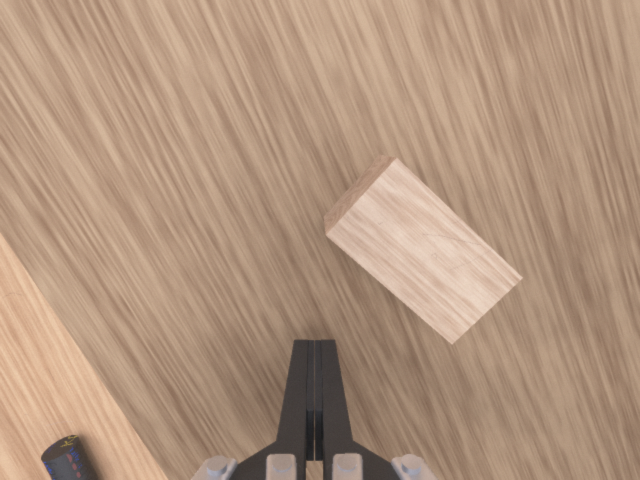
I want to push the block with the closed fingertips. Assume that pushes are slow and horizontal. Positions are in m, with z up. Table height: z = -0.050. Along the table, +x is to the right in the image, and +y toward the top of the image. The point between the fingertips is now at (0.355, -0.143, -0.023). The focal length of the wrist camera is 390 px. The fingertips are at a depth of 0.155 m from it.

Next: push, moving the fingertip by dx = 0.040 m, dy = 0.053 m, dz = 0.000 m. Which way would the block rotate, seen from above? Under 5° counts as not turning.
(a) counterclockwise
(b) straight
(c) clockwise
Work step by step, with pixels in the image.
The push goes from (314, 360) to (422, 229).
In the image, it goes mostly up.
The center of mass is at (413, 244). Projected to the push's height, it's at (420, 251).
The push's line passes left of the center of mass.
Pushing up, left of the center of mass, turns it clockwise.
Answer: c

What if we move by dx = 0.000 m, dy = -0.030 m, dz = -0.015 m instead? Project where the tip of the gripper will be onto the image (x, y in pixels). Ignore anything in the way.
(314, 401)

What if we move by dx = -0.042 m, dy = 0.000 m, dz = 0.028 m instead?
(185, 408)
